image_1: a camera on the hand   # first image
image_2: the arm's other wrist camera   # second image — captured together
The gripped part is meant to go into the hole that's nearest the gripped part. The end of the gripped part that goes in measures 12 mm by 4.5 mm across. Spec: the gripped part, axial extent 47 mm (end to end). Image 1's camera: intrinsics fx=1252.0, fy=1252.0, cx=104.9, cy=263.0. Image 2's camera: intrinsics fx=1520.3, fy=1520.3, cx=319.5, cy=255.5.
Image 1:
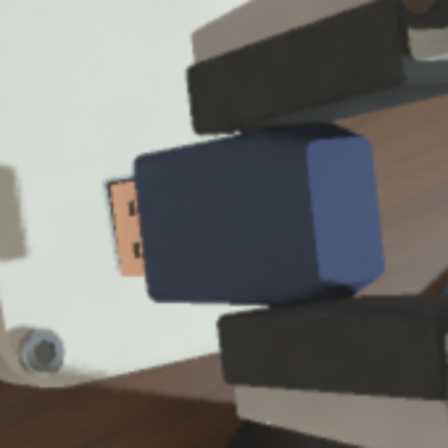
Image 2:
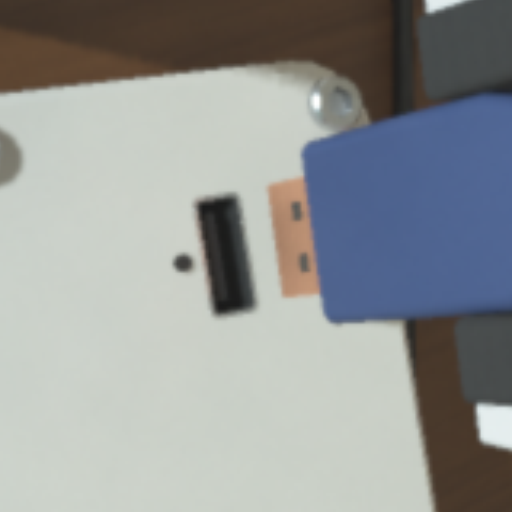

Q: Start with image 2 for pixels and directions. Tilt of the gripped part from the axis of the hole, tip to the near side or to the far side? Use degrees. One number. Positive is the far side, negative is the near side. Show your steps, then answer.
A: If it were straight, the gripped part would be seen about 28° from end-on
It's seen about 30° from end-on
Its back end leans 30 - 28 = 2° to the far side, so its tip points to the near side
=> -2
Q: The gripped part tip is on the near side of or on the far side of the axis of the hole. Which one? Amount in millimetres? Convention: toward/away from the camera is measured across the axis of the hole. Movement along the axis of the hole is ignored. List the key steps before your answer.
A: Image 2: tip at (291, 239), hole at (225, 255)
Image 1: tip at (130, 229), hole at (128, 224)
Let g be the gap along the axis, d the offset away from image 2's camera, and s the offset downward in image 2
s ≈ -0.7 mm
In image 2 it looks 7.1 mm out along the axis: 0.43 g + 0.9 d = 7.1
In image 1 it looks 0.1 mm out along the axis: 0.47 g - 0.88 d + 0.01 s = 0.1
Solving: g = 7.9 mm, d = 4.1 mm
=> far side, 4.1 mm
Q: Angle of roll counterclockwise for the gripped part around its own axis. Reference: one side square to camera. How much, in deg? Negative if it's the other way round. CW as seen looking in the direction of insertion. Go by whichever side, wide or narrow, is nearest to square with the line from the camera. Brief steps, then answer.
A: Across its tip, its midline runs from (284, 182) to (299, 295)
Square to the camera, that would run from (282, 183) to (301, 295)
So it's rolled about 2° clockwise
=> -2
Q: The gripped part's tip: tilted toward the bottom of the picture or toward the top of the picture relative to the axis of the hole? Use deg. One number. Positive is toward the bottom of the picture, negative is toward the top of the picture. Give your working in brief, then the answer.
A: Tip at (291, 239)
30 mm back along its center line: (459, 210)
If it were straight, that would be at (449, 217)
The difference has a component of 5.8 px toward the top of the picture
At about 11.36 px/mm, that's 5.8 / 11.36 = 0.5 mm
Its back end leans asin(0.5 / 30) = 1° that way, so its tip points toward the bottom of the picture
=> 1
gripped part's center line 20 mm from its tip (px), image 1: (205, 222)
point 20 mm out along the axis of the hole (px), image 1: (204, 214)
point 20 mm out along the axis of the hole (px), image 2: (313, 243)
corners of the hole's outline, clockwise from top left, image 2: (195, 202), (236, 195), (255, 307), (215, 315)
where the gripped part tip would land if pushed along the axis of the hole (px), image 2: (258, 244)
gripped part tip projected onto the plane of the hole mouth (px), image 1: (103, 232)
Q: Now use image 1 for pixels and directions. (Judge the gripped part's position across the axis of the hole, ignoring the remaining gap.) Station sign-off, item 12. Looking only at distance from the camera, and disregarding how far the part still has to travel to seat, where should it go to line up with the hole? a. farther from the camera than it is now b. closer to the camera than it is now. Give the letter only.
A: a
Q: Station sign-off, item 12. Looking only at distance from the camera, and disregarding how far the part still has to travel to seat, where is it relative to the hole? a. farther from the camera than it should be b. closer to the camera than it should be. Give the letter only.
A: b
